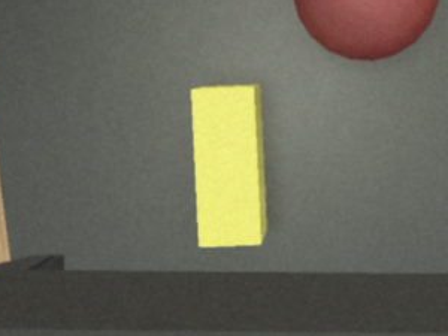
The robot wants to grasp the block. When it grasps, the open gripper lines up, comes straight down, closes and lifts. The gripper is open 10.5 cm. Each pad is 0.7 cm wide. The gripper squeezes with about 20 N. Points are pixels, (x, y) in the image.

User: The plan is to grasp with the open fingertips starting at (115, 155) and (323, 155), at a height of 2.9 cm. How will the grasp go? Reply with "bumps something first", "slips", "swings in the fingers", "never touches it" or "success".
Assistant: never touches it
